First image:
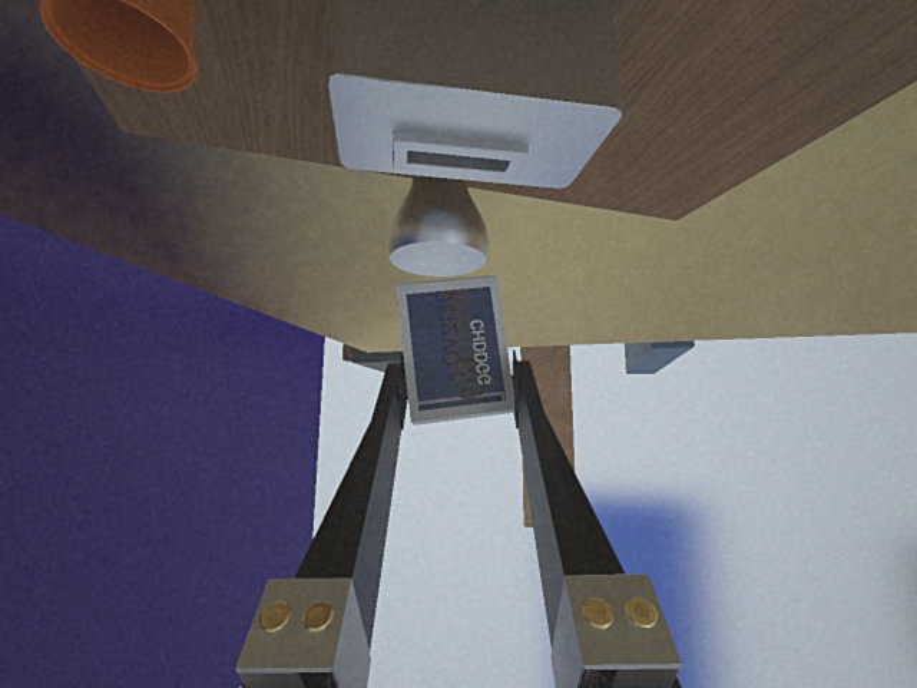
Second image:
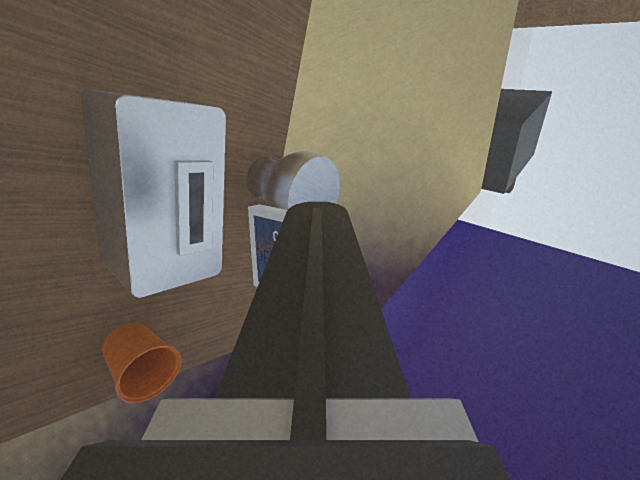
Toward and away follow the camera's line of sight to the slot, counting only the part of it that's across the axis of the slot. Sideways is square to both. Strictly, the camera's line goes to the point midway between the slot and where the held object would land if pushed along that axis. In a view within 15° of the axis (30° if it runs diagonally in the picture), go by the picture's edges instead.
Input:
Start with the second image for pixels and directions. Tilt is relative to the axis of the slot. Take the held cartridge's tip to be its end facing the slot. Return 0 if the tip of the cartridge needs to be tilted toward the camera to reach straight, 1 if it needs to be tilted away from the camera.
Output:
0
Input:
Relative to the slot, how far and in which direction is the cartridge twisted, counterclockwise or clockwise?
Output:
It's twisted 3° counterclockwise.
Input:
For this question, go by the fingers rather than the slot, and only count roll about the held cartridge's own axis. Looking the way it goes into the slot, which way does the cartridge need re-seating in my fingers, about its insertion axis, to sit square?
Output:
Counterclockwise
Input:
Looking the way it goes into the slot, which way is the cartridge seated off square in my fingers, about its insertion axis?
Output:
Clockwise
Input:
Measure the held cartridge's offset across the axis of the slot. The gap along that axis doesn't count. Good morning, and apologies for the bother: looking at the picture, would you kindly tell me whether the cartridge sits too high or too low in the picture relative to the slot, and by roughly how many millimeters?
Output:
Too low, by 2.3 mm
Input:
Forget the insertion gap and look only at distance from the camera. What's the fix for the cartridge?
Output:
Move it toward the camera.
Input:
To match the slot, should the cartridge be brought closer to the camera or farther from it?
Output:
Closer
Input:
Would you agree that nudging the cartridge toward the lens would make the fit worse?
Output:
No
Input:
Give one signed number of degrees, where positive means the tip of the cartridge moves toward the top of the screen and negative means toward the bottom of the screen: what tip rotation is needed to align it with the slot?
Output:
7
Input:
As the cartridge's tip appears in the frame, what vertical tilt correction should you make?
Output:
Tip tilted up
